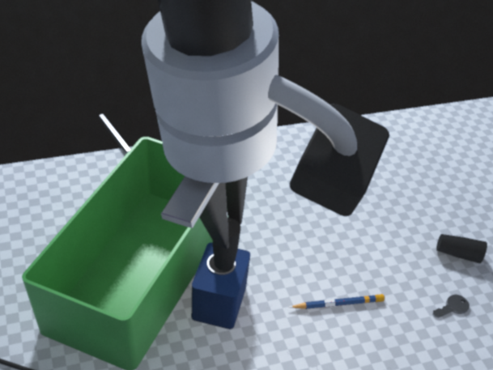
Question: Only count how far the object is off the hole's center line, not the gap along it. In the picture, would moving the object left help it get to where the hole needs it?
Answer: Yes

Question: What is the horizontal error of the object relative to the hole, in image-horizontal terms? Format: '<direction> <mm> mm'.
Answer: right 2.3 mm

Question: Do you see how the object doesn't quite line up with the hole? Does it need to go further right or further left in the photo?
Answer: It needs to go further left.
